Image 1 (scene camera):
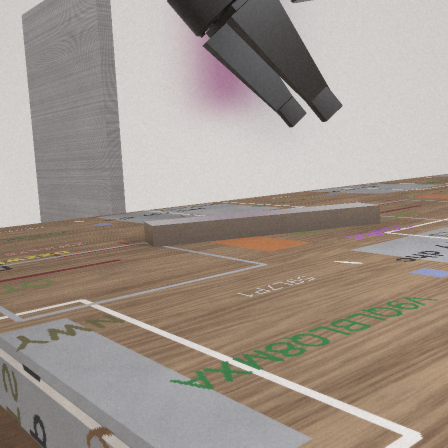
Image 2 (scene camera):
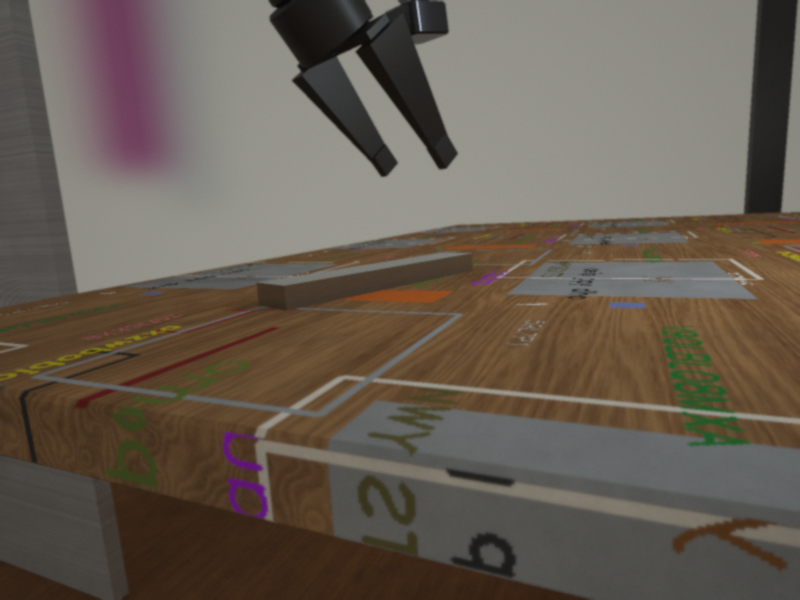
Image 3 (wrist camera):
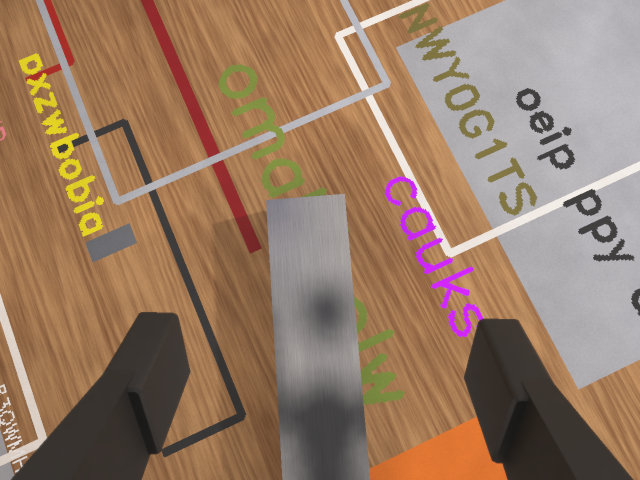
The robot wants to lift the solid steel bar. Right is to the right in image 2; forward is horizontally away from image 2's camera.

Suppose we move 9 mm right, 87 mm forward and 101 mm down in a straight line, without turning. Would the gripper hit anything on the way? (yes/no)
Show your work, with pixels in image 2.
Path of the gripper's tip: [417, 166] to [428, 274]
Height above the table: 92 mm to -8 mm
After 94 mm, a finger hits the solid steel bar at [449, 255].
Answer: yes
